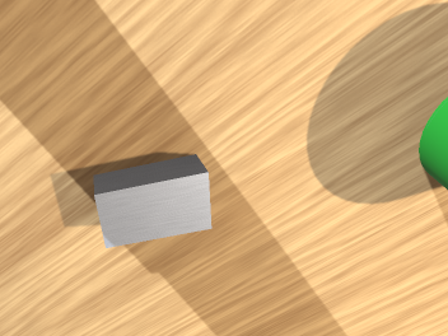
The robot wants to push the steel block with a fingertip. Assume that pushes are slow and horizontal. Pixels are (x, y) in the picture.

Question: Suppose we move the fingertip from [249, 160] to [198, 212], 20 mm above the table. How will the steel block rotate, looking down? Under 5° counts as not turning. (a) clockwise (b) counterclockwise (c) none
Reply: a
